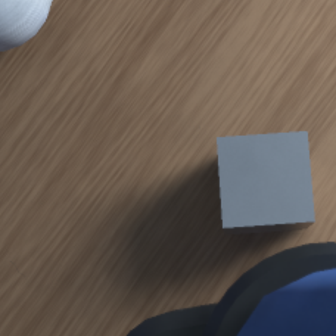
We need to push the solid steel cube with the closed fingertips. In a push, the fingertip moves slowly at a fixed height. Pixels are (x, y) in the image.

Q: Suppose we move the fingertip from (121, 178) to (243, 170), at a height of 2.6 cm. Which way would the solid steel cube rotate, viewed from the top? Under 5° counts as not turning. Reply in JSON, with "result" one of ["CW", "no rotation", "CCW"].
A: {"result": "CW"}
